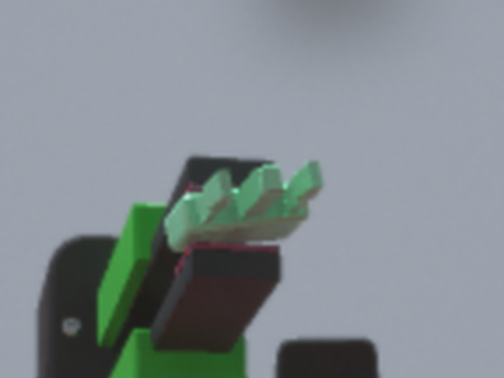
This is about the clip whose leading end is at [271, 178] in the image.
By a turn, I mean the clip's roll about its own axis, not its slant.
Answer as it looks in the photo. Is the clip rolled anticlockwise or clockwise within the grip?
anticlockwise
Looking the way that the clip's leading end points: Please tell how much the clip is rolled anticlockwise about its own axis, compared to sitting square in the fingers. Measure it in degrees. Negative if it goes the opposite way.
-11
